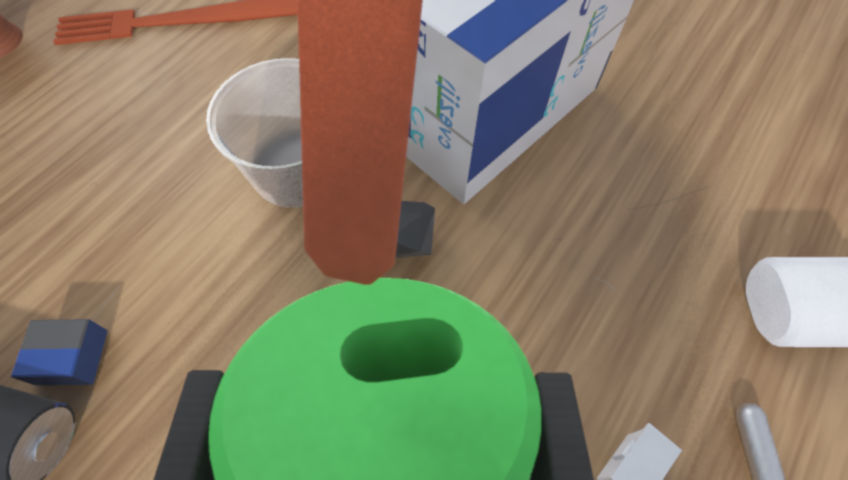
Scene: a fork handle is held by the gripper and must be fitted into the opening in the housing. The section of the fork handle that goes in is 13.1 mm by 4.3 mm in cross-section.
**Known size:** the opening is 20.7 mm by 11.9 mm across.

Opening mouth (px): (401, 348)
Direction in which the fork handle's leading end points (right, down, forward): [-0.10, 0.79, 0.60]
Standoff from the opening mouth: 18 mm
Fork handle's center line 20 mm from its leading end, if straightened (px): (333, 158)
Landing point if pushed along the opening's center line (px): (358, 350)
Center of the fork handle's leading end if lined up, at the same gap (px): (398, 273)
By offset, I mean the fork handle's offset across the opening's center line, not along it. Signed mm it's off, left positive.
7 mm
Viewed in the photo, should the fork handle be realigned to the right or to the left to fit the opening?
Right
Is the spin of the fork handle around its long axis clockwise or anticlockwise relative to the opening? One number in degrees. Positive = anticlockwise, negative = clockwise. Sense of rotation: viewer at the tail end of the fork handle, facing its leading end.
-20
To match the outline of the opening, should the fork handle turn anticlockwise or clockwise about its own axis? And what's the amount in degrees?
Anticlockwise, 20°
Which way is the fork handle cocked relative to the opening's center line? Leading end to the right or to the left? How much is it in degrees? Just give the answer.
Left, 7°
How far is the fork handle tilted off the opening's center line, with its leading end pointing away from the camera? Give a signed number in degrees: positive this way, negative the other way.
-3
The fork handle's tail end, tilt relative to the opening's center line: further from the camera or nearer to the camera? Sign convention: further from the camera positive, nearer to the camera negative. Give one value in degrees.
3
